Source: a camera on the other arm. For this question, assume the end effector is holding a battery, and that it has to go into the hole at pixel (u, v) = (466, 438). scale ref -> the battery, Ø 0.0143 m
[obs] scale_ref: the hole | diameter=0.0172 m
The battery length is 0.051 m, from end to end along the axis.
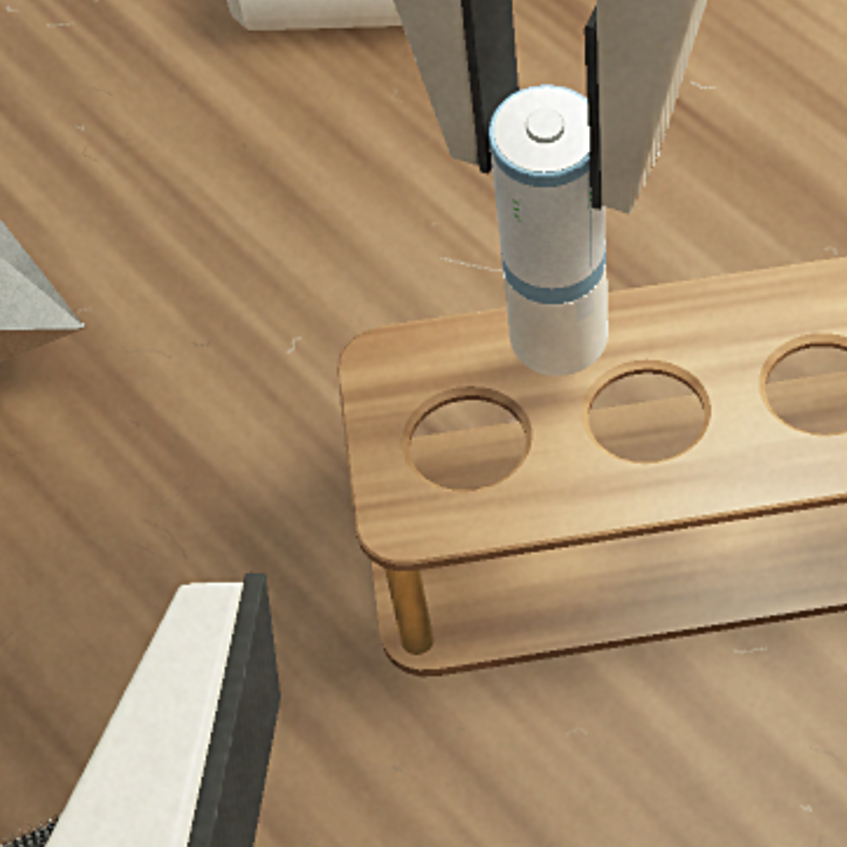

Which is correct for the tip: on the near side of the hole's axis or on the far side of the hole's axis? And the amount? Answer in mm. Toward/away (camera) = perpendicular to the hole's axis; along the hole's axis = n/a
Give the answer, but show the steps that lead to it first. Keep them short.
Tip at [558, 334], hole at [466, 438]
Gap along the axis ≈ 9.5 mm
Pushed straight in, it lands at [562, 374]
Its miss has a component of 51.3 px to the far side
Scale that way ≈ 5.42 px/mm
Offset = 51.3 / 5.42 = 9.5 mm
So: Far side, 9.5 mm
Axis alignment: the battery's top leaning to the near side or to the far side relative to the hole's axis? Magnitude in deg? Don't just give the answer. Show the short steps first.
If it were straight, the battery would be seen about 39° from end-on
It's seen about 31° from end-on
Its top leans 39 - 31 = 8° to the near side, so its tip points to the far side
So: Near side, 8°
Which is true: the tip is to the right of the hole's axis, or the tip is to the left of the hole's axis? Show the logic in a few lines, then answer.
Tip at [558, 334], hole at [466, 438]
Gap along the axis ≈ 9.5 mm
Pushed straight in, it lands at [562, 374]
Its miss has a component of 103.1 px right
Scale that way ≈ 6.81 px/mm
Offset = 103.1 / 6.81 = 15.1 mm
So: Right
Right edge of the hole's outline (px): [525, 431]
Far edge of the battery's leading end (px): [553, 293]
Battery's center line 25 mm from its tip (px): [552, 239]
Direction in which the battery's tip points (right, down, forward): [0.00, 0.47, 0.88]
